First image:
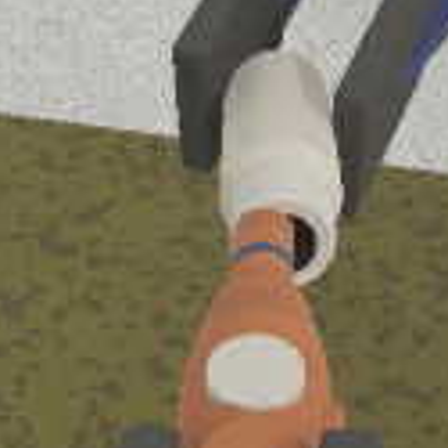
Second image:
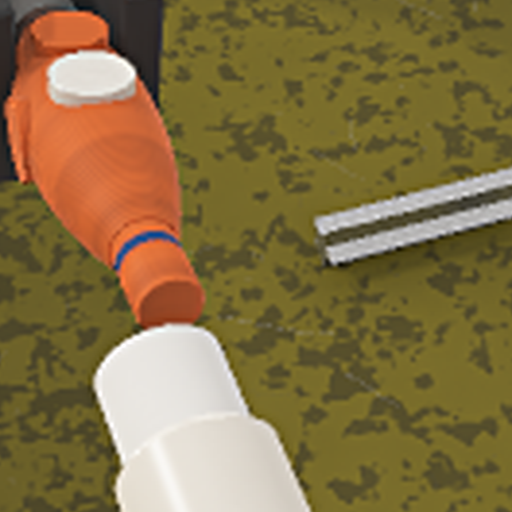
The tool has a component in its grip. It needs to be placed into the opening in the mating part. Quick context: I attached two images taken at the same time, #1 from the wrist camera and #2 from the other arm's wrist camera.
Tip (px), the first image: [264, 229]
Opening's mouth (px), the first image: [282, 245]
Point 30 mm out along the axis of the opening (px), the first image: [290, 402]
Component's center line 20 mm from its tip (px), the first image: [258, 361]
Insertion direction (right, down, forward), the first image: [0.06, -0.62, 0.78]
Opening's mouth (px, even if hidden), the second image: [156, 365]
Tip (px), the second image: [171, 308]
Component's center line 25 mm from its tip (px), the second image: [103, 161]
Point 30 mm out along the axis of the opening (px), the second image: [67, 141]
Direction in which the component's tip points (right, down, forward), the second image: [0.31, 0.73, -0.61]
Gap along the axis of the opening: 3.2 mm
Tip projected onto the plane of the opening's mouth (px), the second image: [182, 335]
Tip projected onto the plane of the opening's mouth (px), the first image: [263, 216]
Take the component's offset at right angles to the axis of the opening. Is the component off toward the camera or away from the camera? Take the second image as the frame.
toward the camera
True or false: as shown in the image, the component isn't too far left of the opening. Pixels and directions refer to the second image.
True
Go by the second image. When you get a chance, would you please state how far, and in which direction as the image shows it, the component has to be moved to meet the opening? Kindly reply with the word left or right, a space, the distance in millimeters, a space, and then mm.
left 3.2 mm
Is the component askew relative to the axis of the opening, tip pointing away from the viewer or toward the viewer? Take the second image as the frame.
Toward
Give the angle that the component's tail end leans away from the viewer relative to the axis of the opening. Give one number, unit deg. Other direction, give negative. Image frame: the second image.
12
